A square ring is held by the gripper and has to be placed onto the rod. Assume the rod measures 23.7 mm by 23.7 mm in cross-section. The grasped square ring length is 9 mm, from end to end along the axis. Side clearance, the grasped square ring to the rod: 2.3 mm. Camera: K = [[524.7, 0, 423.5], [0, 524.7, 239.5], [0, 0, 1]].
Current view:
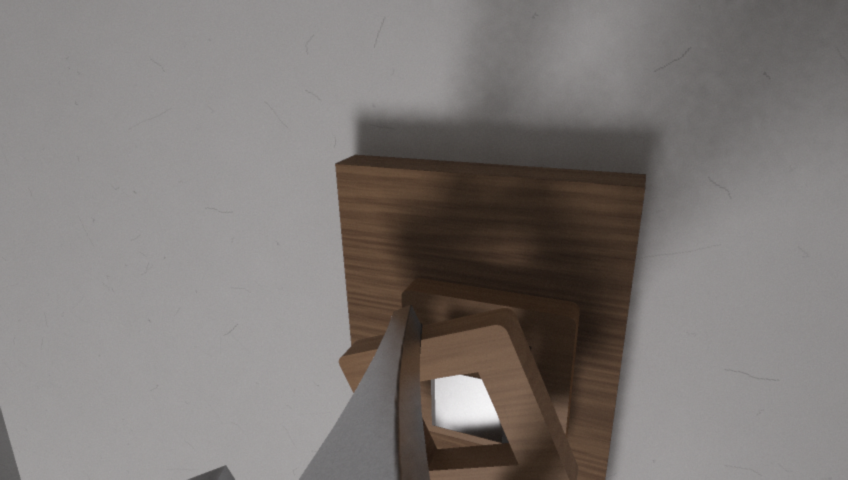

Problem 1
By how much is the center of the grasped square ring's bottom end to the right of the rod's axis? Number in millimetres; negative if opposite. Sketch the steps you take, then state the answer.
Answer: Leading end at (461, 403), rod at (468, 406)
Gap along the axis ≈ 0.2 mm
Pushed straight on, it lands at (461, 403)
Its miss has a component of 7.6 px to the left
Scale that way ≈ 3.67 px/mm
Offset = 7.6 / 3.67 = 2.1 mm
Final answer: -2.1
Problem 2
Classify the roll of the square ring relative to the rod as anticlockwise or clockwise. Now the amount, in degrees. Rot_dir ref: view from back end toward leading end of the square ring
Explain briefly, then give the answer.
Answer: Across its leading end, its midline runs from (387, 413) to (548, 392)
Matched to the rod, that would run from (378, 384) to (554, 426)
So it's rolled about 24° anticlockwise
Final answer: anticlockwise, 24°
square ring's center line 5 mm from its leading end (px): (455, 415)
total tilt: 0°
